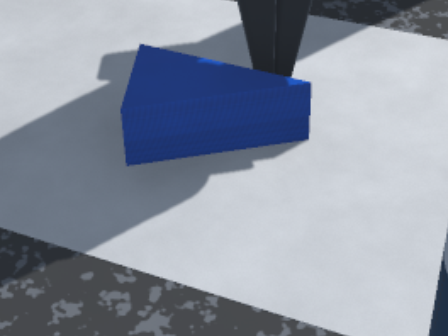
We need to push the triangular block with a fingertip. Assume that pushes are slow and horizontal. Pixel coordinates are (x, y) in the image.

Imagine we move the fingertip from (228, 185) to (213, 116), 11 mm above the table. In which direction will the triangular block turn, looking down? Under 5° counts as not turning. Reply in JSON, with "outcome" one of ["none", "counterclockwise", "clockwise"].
{"outcome": "counterclockwise"}

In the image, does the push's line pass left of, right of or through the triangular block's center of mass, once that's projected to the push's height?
Right of it

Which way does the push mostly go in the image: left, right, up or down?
up
